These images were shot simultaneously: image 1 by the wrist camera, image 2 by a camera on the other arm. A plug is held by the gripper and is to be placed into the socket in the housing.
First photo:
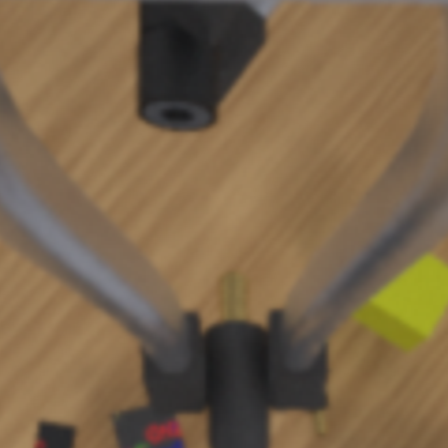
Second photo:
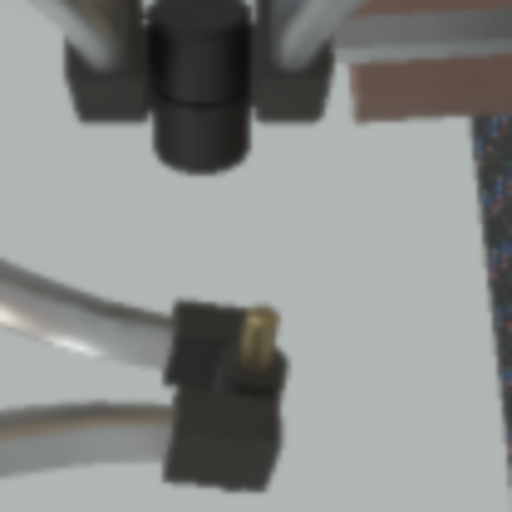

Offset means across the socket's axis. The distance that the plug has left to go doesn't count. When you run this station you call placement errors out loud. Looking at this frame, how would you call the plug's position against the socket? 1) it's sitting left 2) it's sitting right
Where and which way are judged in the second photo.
2
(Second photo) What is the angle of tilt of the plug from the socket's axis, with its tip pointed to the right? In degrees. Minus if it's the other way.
7.7
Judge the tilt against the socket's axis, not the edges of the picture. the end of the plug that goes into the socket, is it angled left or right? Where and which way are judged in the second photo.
right
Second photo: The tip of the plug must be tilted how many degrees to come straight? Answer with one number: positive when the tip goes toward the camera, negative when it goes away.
+3.6°
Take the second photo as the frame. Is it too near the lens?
Yes
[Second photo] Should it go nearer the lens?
No
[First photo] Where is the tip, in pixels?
x=232, y=274
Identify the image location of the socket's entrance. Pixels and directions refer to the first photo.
x=177, y=115
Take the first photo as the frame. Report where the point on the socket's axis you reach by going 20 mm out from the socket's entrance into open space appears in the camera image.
x=175, y=226
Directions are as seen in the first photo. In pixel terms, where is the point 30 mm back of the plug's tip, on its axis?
x=239, y=431
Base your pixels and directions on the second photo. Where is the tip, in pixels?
x=264, y=312
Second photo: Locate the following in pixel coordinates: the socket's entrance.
x=202, y=145
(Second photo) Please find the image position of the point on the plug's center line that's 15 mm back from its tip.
x=251, y=379
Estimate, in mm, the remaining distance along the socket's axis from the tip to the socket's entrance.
26 mm
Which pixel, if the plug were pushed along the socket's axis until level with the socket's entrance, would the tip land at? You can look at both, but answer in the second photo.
x=267, y=186
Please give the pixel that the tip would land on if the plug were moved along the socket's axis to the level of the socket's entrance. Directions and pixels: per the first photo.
x=234, y=139
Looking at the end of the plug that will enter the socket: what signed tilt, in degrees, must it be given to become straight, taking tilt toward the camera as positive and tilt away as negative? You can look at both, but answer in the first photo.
7.9°
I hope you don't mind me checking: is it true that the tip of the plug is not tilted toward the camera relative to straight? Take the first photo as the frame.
Yes
